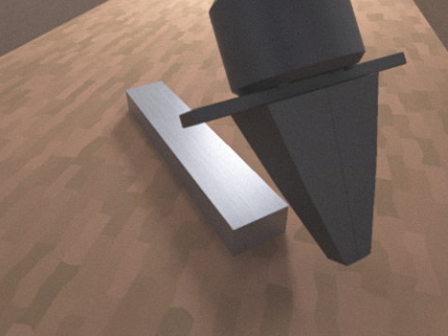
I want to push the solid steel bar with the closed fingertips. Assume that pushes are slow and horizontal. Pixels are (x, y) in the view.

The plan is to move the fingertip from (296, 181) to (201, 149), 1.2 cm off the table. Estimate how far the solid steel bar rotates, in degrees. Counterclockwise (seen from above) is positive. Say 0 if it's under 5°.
-9
